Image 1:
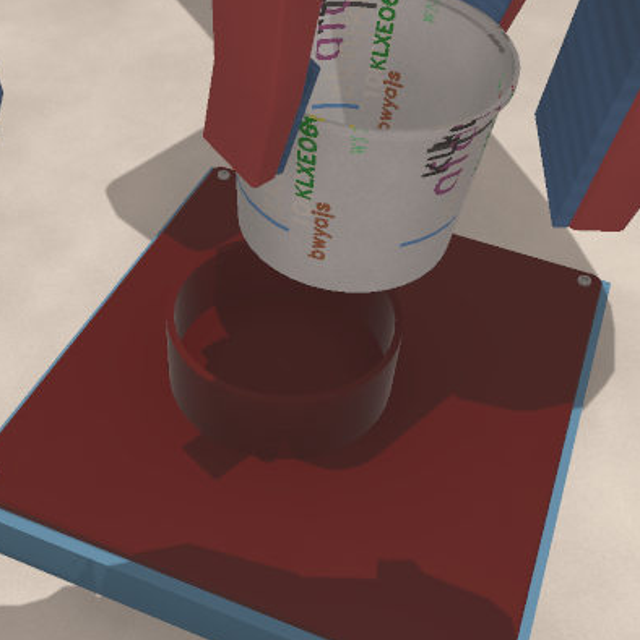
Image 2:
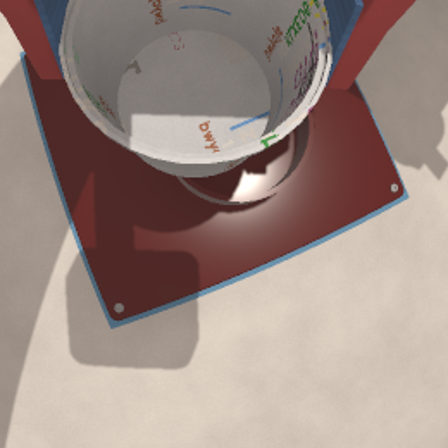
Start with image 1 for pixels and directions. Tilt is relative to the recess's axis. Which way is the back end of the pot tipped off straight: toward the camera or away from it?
The back end is tipped toward the camera.
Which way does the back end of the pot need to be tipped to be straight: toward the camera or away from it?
The back end needs to be tipped away from the camera.
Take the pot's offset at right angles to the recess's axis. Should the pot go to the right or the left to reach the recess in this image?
The left
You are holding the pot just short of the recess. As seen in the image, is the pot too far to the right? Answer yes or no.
Yes
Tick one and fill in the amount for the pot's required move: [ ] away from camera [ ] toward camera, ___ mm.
Toward camera, 12 mm
